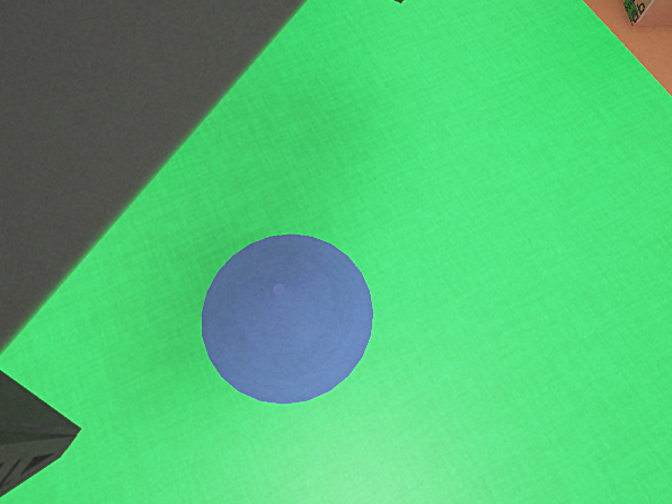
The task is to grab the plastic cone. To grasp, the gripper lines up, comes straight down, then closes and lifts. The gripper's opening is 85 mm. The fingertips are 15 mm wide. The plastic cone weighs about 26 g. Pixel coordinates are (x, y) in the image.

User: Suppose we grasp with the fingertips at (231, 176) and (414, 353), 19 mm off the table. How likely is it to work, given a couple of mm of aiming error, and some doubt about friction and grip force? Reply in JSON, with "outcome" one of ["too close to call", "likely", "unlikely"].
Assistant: {"outcome": "unlikely"}
